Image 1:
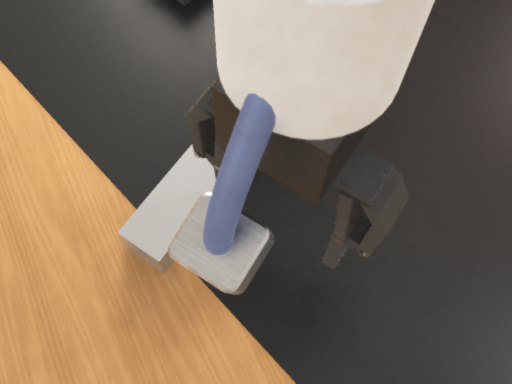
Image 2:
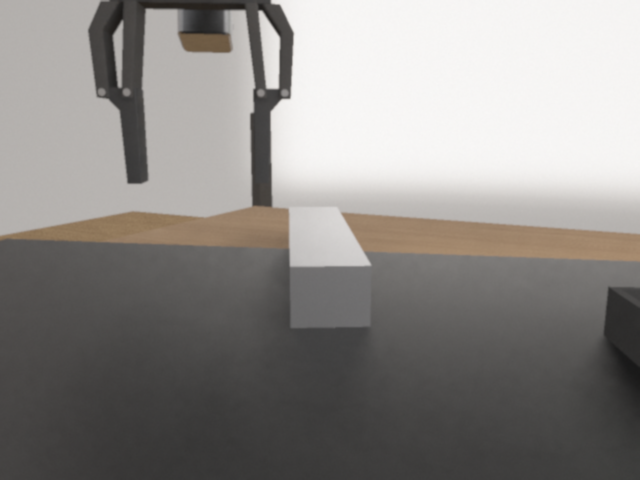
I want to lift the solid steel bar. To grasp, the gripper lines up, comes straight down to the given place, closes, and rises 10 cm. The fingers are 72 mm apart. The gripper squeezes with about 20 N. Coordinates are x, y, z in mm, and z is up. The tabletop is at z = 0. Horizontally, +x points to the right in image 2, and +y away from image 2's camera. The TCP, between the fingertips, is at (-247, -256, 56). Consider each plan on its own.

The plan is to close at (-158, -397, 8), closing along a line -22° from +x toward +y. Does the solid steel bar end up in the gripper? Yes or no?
No

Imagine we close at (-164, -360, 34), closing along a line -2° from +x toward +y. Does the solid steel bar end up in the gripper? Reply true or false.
false

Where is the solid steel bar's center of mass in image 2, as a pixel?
(319, 251)

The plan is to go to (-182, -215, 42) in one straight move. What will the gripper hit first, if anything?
Nothing

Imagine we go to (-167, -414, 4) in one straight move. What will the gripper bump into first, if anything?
The solid steel bar
